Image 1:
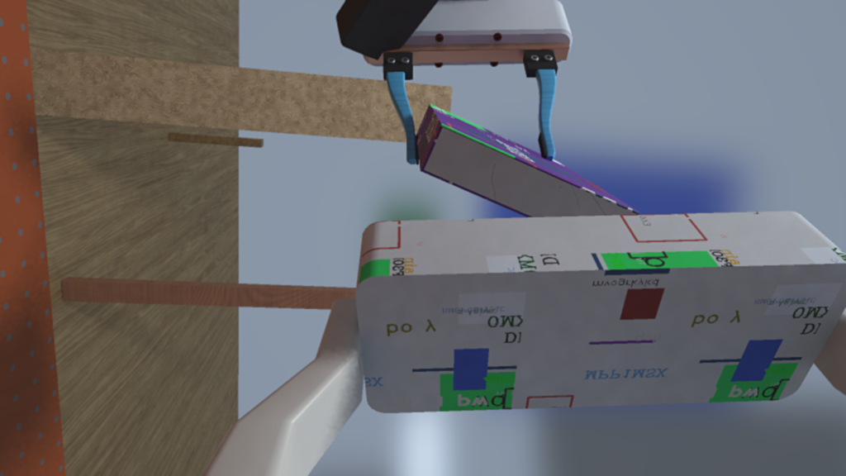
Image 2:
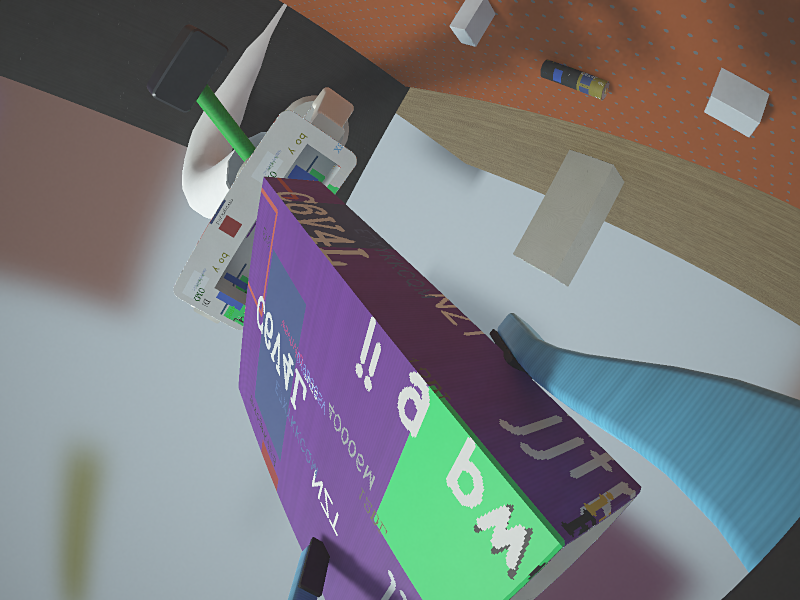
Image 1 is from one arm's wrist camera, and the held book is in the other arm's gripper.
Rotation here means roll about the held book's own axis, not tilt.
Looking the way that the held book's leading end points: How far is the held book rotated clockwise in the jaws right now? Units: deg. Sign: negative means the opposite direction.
-25

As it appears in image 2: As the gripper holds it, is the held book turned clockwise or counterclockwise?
counterclockwise

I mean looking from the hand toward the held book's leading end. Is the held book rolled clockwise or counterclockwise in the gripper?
counterclockwise
